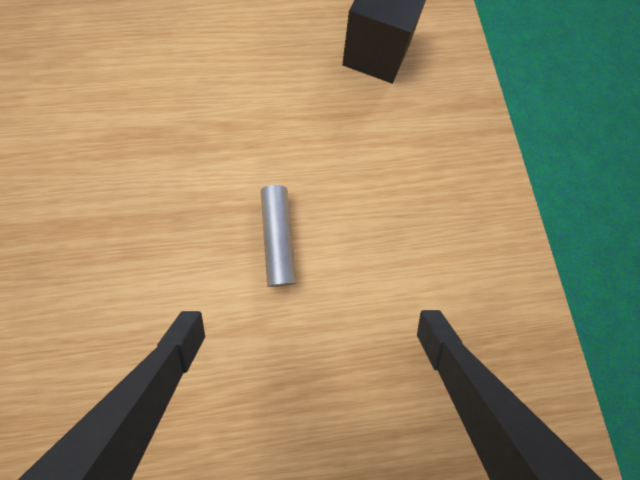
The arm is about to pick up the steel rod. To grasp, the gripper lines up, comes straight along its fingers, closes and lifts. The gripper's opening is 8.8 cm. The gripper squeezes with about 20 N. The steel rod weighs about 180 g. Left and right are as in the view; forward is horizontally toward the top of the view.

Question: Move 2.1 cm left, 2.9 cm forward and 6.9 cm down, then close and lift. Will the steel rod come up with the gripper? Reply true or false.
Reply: false

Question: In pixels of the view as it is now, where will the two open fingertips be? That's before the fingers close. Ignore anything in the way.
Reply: (214, 274) and (346, 274)

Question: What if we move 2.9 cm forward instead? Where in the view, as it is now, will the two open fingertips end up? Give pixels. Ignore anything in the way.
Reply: (210, 254) and (412, 254)

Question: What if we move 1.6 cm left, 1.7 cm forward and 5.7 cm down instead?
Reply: (214, 291) and (357, 290)

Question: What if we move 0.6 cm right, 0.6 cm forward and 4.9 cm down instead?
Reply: (247, 309) and (397, 309)

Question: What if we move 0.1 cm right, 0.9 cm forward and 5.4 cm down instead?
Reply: (240, 304) and (386, 304)

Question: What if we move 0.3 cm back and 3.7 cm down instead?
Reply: (229, 327) and (393, 326)

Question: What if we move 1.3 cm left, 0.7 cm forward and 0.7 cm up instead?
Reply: (165, 305) and (389, 304)

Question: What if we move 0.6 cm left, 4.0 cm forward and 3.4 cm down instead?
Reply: (222, 246) and (380, 246)
